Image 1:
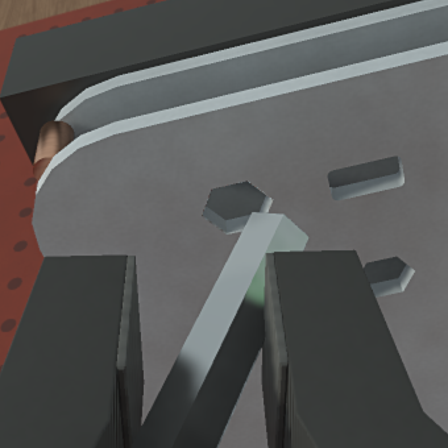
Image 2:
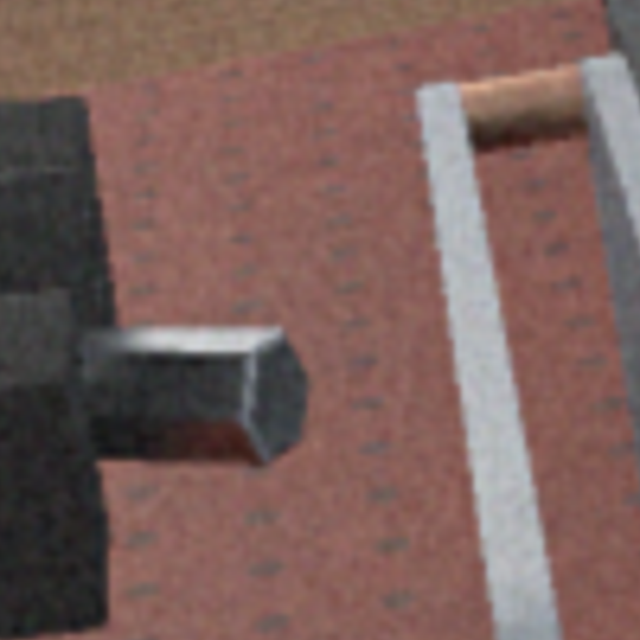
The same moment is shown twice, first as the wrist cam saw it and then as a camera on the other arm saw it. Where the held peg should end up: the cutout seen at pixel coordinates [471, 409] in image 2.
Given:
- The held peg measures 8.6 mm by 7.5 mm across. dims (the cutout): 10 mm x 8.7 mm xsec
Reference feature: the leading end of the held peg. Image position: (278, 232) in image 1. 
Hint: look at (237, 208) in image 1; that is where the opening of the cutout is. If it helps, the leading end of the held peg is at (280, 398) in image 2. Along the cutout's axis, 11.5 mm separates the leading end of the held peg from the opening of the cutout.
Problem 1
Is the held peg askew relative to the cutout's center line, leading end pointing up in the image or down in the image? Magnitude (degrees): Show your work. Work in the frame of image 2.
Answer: Leading end at (280, 398)
10 mm back along its center line: (145, 395)
If it were straight, that would be at (123, 425)
The difference has a component of 26.0 px up in the image
At about 15.88 px/mm, that's 26.0 / 15.88 = 1.6 mm
Its rear end leans asin(1.6 / 10) = 9° that way, so its leading end points down in the image
Answer: 9° down

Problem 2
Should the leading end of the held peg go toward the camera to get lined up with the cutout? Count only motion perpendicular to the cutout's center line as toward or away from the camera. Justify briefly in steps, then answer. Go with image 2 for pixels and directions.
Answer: Image 2: leading end at (280, 398), cutout at (471, 409)
Image 1: leading end at (278, 232), cutout at (237, 208)
Let g be the gap along the axis, d the offset away from image 2's camera, and s the offset downward in image 2
s ≈ -2.7 mm
In image 2 it looks 11.5 mm out along the axis: 1.0 g - 0.01 d = 11.5
In image 1 it looks 4.7 mm across the axis (right is positive): -0.87 d + 0.5 s = 4.7
Solving: g = 11.4 mm, d = -7.0 mm
Answer: No

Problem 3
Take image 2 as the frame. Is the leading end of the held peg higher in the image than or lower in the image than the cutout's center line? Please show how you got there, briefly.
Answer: Leading end at (280, 398), cutout at (471, 409)
Gap along the axis ≈ 11.5 mm
Pushed straight in, it lands at (462, 366)
Its miss has a component of 43.5 px up in the image
Scale that way ≈ 15.84 px/mm
Offset = 43.5 / 15.84 = 2.7 mm
Answer: Higher

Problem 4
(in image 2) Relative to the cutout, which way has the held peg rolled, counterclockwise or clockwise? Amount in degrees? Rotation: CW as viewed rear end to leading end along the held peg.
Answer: 7° counterclockwise

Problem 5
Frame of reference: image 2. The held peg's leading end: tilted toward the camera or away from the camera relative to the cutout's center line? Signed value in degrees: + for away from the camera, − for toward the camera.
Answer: -27
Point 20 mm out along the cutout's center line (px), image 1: (251, 323)
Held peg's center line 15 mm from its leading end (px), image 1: (230, 331)
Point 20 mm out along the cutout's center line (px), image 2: (165, 462)
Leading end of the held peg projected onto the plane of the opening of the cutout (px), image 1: (267, 172)
